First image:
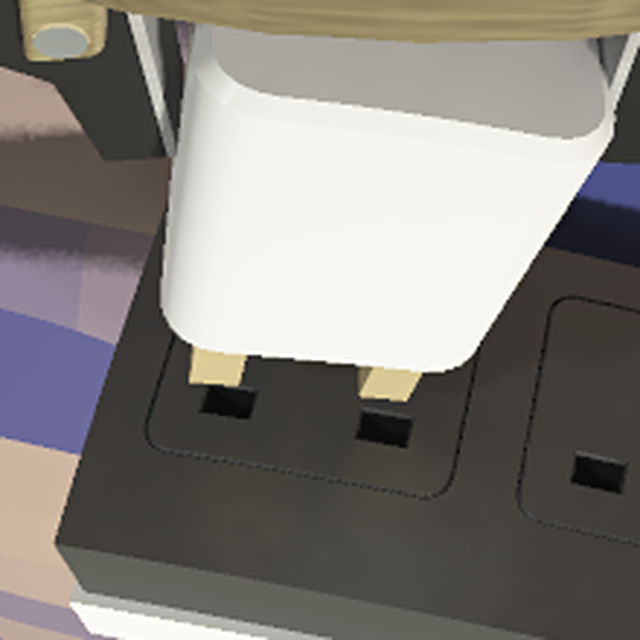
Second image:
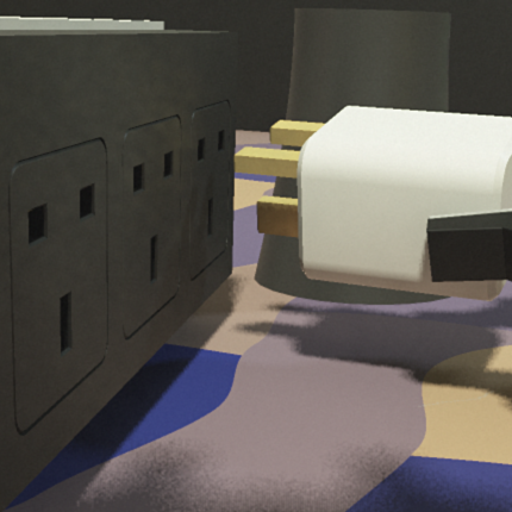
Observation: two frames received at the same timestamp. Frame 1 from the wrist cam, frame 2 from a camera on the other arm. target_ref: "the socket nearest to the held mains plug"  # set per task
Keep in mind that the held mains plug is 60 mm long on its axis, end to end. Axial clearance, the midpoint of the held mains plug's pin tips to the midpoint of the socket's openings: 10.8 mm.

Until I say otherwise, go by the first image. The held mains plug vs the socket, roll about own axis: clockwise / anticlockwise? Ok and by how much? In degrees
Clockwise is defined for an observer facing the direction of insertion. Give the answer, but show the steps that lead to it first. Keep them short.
Across its tip, its midline runs from x=193, y=308 to x=404, y=328
Matched to the socket, that would run from x=197, y=290 to x=402, y=346
So it's rolled about 12° anticlockwise
=> anticlockwise, 12°

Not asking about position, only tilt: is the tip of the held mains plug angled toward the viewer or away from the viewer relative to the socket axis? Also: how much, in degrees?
away, 3°

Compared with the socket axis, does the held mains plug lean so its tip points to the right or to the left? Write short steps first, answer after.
Tip at x=300, y=317
50 mm back along its center line: x=387, y=68
If it were straight, that would be at x=280, y=51
The difference has a component of 105.3 px to the right
At about 10.41 px/mm, that's 105.3 / 10.41 = 10.1 mm
Its rear end leans asin(10.1 / 50) = 12° that way, so its tip points to the left
=> left
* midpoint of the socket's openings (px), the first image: x=320, y=356
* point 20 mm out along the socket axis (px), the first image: x=316, y=276
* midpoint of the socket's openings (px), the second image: x=211, y=186
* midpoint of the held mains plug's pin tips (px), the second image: x=258, y=184
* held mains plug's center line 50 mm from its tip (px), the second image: x=468, y=204
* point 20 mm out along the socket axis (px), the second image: x=295, y=191
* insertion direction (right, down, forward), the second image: [-0.99, -0.07, 0.15]
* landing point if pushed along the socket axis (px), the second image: x=213, y=181
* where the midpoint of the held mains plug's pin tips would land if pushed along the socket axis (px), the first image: x=303, y=358
